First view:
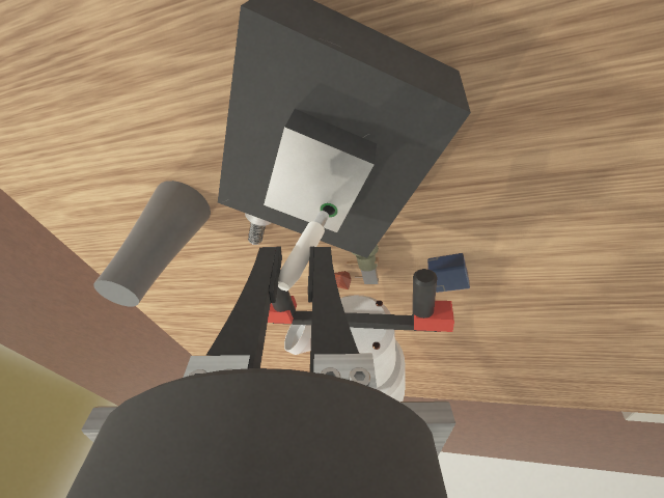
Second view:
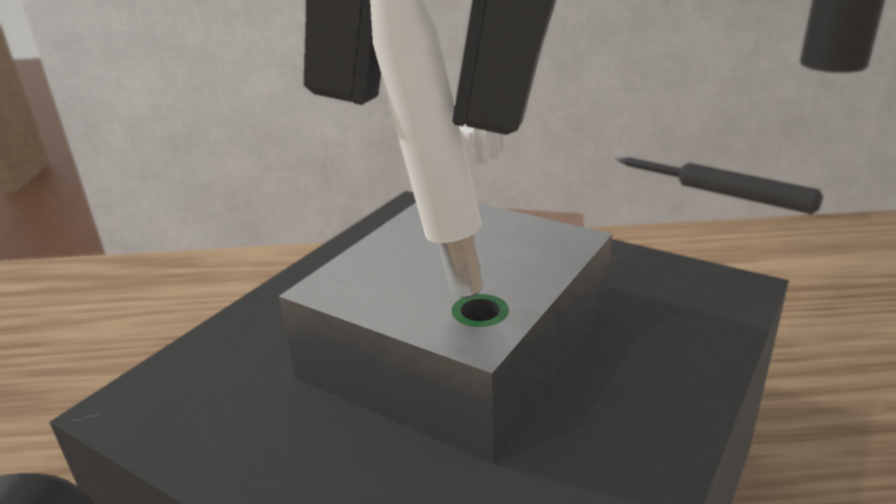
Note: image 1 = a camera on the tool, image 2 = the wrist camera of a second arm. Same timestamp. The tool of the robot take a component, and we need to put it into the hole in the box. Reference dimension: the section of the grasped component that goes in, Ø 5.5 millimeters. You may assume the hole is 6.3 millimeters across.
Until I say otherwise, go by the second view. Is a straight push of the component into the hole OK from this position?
Not yet. Swing the component's rear end 10 deg right and 2 deg to the near side, pivoting on its tip. Move the component 2 mm right. Then slide it straight in.
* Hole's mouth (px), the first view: [328, 210]
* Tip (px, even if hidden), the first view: [324, 214]
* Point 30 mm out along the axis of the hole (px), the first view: [317, 254]
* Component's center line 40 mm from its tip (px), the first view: [290, 274]
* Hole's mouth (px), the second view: [480, 310]
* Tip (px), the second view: [469, 291]
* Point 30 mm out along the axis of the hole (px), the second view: [475, 128]
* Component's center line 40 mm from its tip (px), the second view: [404, 32]
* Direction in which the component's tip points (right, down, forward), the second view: [0.22, 0.87, 0.45]
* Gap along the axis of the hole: 3 mm
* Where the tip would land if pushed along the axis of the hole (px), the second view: [469, 308]
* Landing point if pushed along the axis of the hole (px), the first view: [325, 209]
